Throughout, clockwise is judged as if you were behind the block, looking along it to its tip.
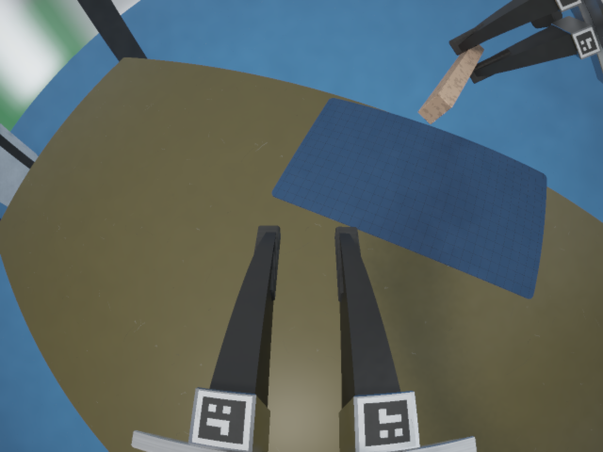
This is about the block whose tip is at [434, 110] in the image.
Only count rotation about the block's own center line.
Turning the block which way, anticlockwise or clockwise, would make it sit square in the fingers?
Anticlockwise
